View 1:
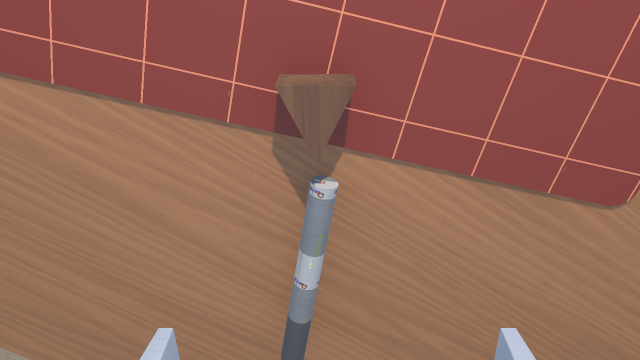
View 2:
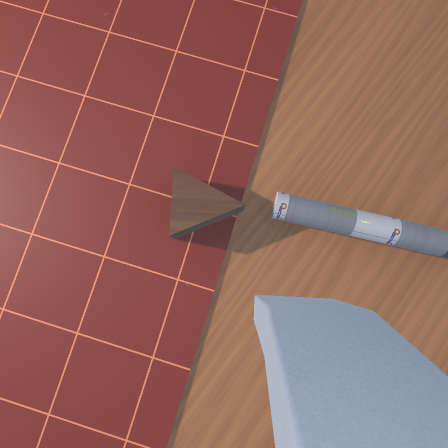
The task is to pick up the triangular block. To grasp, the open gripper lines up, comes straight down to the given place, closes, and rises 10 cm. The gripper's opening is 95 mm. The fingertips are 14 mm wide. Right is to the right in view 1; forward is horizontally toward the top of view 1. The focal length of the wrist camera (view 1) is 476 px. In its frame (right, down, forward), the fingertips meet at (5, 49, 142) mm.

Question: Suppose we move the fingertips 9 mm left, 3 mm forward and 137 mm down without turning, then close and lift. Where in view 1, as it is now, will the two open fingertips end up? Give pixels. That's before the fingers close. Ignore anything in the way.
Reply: (231, 150) and (404, 148)

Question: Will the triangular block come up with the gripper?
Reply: Yes.

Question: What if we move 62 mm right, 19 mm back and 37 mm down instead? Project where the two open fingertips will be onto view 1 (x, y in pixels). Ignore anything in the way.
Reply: (371, 310) and (622, 310)

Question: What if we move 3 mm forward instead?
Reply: (175, 338) and (498, 338)

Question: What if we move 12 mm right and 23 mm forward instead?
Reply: (209, 284) and (557, 283)
